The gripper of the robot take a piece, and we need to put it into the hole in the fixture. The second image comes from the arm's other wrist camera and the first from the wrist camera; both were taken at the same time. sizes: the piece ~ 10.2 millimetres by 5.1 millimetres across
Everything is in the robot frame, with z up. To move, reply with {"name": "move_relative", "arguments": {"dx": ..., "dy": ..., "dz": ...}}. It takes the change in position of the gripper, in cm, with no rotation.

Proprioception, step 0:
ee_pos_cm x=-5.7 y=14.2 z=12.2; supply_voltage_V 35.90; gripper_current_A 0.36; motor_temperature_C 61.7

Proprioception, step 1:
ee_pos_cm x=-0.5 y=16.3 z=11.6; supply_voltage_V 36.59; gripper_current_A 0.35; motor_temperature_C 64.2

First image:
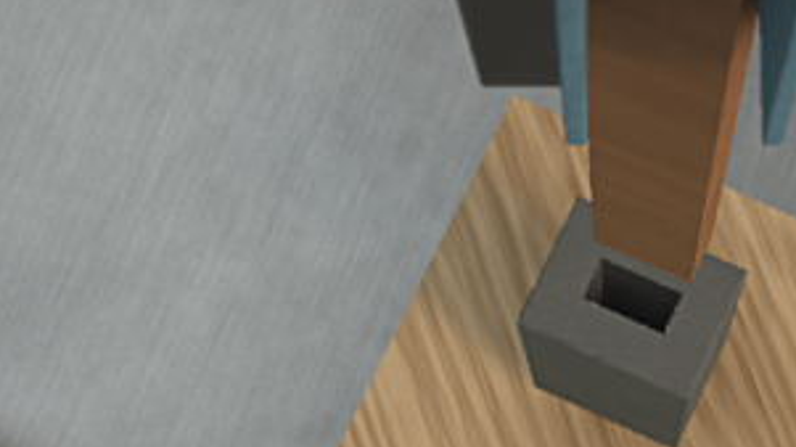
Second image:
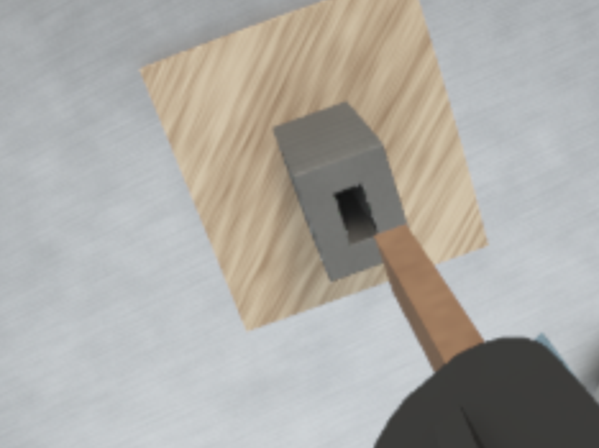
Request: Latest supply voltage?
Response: 36.59 V

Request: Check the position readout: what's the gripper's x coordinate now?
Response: -0.5

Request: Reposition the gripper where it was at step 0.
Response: {"name": "move_relative", "arguments": {"dx": -5.2, "dy": -2.1, "dz": 0.6}}
